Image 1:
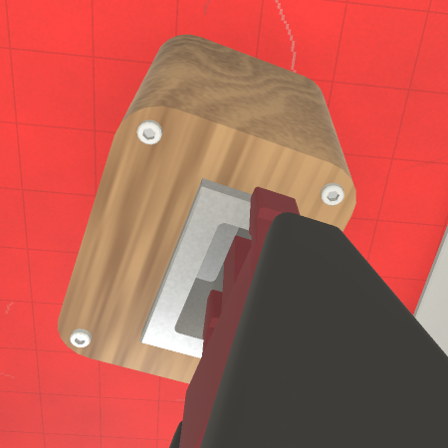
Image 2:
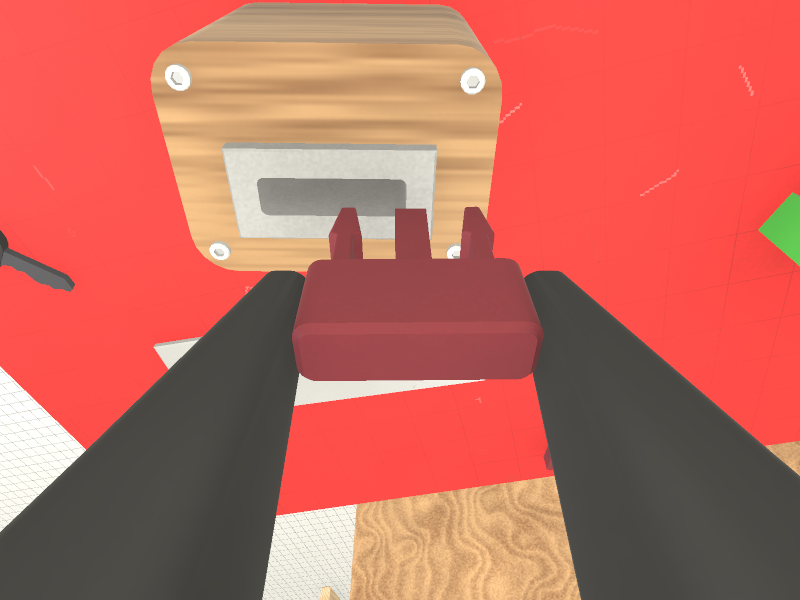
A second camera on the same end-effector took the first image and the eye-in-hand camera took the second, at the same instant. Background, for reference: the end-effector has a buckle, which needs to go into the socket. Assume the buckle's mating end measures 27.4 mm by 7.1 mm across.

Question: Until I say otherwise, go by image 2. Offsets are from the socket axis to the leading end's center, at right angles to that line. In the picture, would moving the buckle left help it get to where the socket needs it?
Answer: Yes
